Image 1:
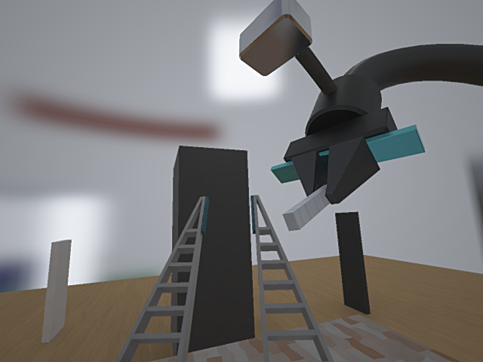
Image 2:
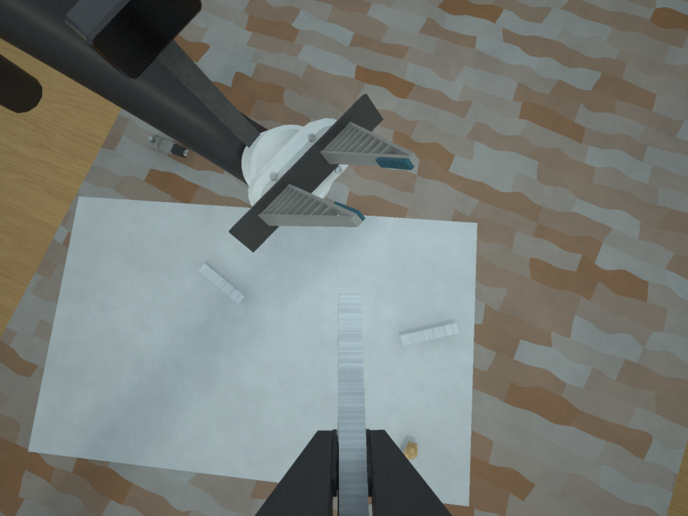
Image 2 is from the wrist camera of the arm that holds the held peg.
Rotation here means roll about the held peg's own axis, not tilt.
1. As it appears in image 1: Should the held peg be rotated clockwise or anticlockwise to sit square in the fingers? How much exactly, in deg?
clockwise, 4 deg
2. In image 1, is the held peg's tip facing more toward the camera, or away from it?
toward
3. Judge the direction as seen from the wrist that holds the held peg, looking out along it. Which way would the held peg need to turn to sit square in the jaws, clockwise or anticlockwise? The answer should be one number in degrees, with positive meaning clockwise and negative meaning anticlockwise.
-4
